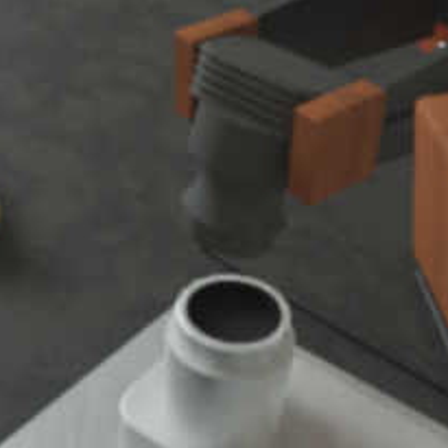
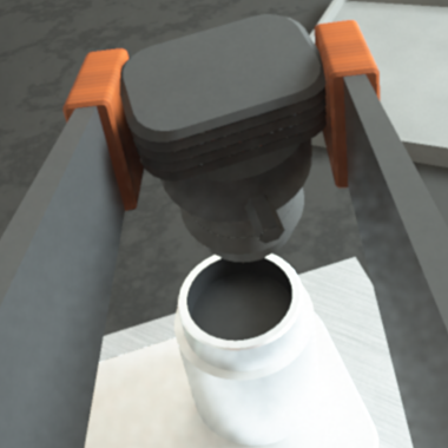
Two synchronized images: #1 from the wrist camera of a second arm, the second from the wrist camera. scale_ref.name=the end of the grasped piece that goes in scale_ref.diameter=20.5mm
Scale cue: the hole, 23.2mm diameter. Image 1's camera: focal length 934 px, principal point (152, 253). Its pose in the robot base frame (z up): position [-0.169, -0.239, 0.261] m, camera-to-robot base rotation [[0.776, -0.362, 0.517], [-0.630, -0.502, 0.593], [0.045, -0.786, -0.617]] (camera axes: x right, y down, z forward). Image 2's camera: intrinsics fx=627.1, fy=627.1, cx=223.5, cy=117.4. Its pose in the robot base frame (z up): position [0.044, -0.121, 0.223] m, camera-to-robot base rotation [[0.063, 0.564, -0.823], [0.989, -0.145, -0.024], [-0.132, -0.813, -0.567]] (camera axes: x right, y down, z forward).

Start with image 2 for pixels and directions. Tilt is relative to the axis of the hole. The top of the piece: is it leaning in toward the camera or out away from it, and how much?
In toward the camera, 13 degrees
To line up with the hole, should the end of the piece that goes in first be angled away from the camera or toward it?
toward
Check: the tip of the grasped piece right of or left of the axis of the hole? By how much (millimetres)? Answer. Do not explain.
3.8 mm right
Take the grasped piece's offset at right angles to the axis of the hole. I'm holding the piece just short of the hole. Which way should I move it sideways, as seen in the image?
Left.
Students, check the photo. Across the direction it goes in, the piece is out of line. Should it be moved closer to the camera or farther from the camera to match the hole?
Closer
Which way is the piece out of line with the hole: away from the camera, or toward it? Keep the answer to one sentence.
It is out of line away from the camera.
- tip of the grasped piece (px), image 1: (227, 235)
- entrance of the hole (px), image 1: (233, 310)
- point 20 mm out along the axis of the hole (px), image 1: (242, 243)
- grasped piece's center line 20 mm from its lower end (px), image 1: (251, 155)
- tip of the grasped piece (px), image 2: (244, 218)
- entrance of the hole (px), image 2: (239, 294)
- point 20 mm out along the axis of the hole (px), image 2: (227, 228)
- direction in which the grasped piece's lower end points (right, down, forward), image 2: [0.12, 0.67, 0.74]
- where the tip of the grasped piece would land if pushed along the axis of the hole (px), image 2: (255, 286)
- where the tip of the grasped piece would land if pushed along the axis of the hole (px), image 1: (218, 304)
